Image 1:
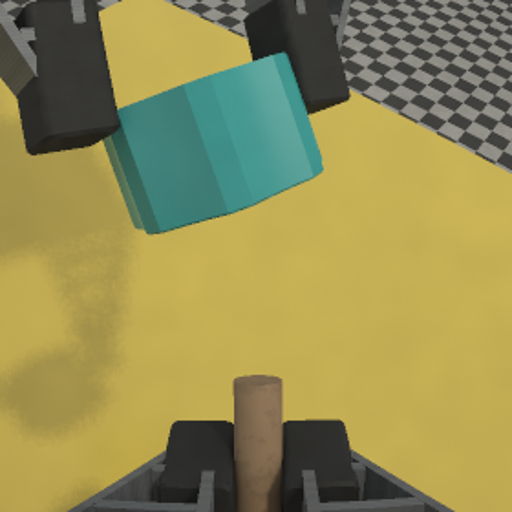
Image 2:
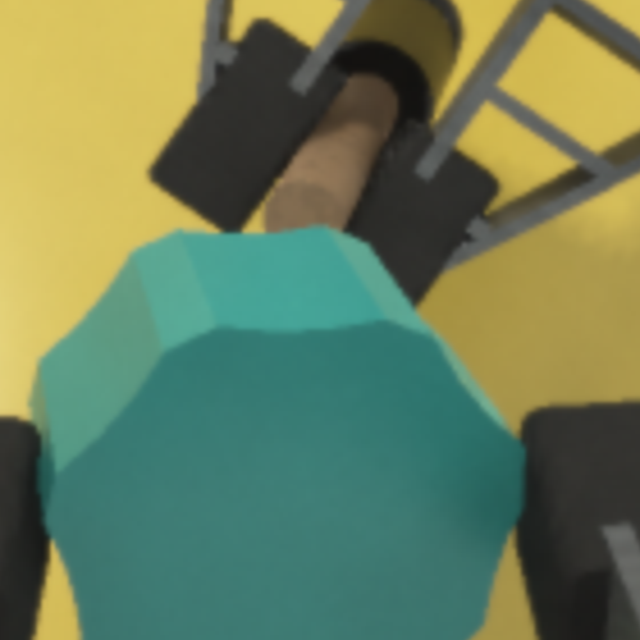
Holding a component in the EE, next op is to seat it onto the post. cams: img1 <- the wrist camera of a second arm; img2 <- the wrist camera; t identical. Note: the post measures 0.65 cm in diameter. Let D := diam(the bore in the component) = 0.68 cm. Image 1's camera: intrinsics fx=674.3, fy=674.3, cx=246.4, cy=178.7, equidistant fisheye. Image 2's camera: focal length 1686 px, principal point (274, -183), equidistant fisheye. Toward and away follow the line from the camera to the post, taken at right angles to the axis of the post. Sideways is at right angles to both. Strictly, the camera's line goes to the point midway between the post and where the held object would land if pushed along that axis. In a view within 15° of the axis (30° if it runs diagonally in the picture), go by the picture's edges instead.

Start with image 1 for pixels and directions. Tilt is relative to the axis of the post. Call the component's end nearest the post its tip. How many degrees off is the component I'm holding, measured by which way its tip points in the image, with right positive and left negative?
19°
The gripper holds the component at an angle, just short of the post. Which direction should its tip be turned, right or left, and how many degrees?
Left, 19 degrees
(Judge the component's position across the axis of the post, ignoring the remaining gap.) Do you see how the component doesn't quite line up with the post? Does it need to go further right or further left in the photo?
It needs to go further right.
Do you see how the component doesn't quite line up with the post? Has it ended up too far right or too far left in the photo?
It's ended up too far left.
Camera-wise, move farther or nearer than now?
Nearer
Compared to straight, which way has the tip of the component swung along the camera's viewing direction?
Away from the camera
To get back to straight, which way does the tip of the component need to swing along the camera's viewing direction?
Toward the camera
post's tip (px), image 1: (257, 380)
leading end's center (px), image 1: (231, 196)
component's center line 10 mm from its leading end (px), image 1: (207, 128)
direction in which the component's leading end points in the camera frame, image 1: [0.33, 0.94, 0.12]
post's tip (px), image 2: (302, 220)
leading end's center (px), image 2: (244, 415)
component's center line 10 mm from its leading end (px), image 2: (273, 485)
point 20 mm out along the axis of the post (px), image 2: (251, 313)
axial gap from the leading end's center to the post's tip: 24.6 mm
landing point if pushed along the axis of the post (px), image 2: (308, 285)
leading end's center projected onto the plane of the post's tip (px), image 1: (232, 373)
